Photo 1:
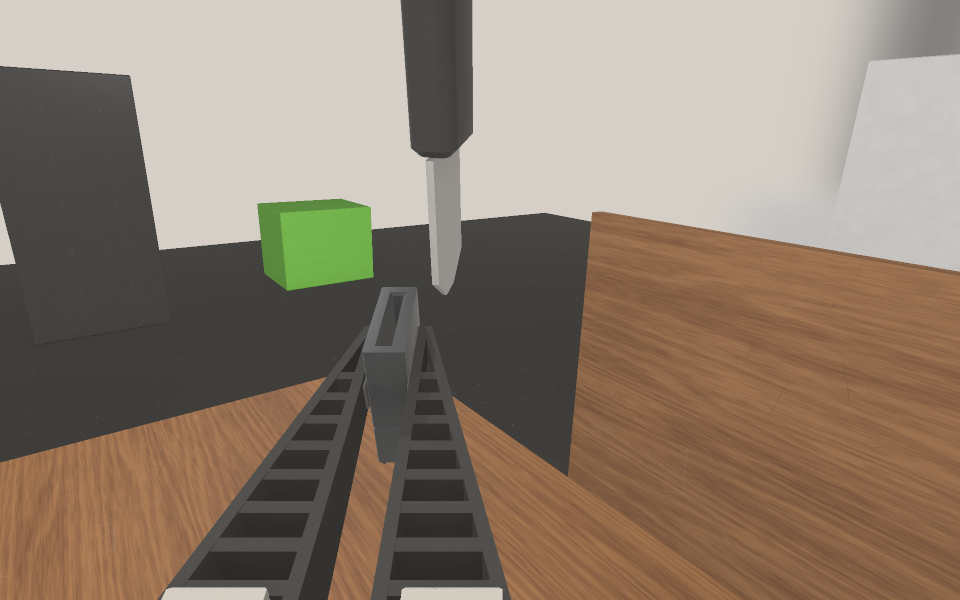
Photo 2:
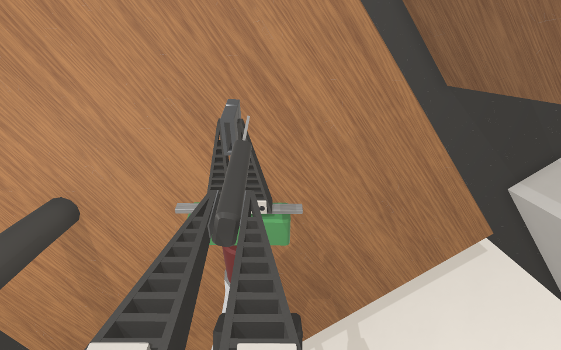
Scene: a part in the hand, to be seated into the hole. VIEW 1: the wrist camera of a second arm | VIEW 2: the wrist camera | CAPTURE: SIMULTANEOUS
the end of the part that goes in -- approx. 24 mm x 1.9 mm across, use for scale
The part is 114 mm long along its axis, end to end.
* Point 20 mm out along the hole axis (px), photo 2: (225, 150)
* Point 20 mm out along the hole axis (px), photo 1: (385, 252)
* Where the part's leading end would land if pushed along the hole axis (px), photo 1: (448, 294)
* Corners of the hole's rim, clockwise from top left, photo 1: (392, 293), (403, 293), (391, 343), (378, 343)
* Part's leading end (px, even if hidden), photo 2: (246, 125)
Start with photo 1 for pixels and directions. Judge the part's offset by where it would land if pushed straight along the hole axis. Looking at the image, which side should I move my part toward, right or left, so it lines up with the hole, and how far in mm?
Left, 16.7 mm
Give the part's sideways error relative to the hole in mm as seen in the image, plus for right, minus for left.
+16.7 mm
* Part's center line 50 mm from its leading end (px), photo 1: (442, 114)
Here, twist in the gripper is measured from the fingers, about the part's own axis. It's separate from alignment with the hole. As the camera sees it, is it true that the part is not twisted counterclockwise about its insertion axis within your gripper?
Yes
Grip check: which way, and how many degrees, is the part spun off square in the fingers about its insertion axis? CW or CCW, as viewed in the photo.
CW 13°
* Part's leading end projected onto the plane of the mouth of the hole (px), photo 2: (247, 124)
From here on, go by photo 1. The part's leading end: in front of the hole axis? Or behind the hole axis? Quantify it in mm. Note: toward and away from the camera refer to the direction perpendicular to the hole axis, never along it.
Behind, 9.8 mm
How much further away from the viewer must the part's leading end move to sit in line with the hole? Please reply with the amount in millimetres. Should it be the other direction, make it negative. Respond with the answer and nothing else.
-9.8
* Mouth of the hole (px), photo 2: (228, 137)
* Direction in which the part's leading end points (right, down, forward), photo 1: [0.00, 0.85, 0.53]
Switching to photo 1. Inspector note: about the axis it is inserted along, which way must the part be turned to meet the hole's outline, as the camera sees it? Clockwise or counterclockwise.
counterclockwise
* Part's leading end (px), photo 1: (448, 288)
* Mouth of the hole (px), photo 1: (392, 316)
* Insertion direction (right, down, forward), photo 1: [0.00, 0.85, 0.53]
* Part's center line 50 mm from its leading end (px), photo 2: (239, 160)
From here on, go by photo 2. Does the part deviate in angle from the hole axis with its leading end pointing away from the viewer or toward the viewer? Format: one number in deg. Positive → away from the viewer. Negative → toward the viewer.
0
